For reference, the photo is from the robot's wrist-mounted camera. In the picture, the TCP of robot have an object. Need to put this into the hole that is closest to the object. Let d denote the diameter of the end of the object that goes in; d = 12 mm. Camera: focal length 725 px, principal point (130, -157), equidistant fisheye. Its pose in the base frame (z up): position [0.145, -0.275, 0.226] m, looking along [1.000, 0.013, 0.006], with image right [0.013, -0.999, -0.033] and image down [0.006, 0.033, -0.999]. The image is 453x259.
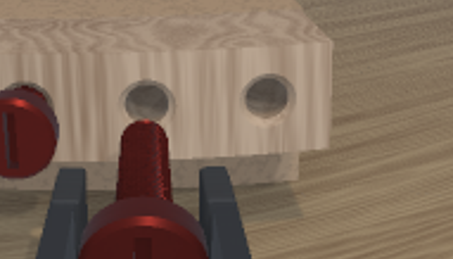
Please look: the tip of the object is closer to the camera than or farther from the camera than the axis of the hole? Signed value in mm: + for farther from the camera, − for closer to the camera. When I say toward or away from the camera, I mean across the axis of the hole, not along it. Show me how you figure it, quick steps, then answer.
Tip at (144, 140), hole at (146, 107)
Gap along the axis ≈ 24.1 mm
Pushed straight in, it lands at (143, 107)
Its miss has a component of 0.1 px closer to the camera
Scale that way ≈ 3.29 px/mm
Offset = 0.1 / 3.29 = 0.0 mm
Answer: 0.0

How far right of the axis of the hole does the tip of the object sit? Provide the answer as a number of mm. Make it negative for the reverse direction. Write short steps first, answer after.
Tip at (144, 140), hole at (146, 107)
Gap along the axis ≈ 24.1 mm
Pushed straight in, it lands at (143, 107)
Its miss has a component of 3.1 px left
Scale that way ≈ 3.59 px/mm
Offset = 3.1 / 3.59 = 0.9 mm
Answer: -0.9

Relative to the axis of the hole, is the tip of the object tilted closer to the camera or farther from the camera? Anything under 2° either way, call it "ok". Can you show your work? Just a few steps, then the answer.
If it were straight, the object would be seen about 23° from end-on
It's seen about 23° from end-on
Its back end leans 23 - 23 = 0°
Answer: ok

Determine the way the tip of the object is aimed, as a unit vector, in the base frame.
[1.00, -0.01, 0.00]

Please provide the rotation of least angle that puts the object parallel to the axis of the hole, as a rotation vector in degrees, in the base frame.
[0, 0, 0]

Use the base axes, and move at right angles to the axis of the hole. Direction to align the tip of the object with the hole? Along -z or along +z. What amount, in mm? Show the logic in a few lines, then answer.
Move right ≈ 0.9 mm, along [0.00, -1.00, -0.01]
Move farther from the camera ≈ 0.0 mm, along [0.00, 0.01, -1.00]
z: 0.9 × -0.01 + 0.0 × -1.0 = 0.0 mm
Answer: 0.0 mm

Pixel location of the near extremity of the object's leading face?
(143, 119)

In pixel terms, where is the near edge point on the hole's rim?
(146, 86)

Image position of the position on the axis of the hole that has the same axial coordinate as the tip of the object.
(147, 140)

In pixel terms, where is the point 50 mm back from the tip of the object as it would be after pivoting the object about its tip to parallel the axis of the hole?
(145, 242)
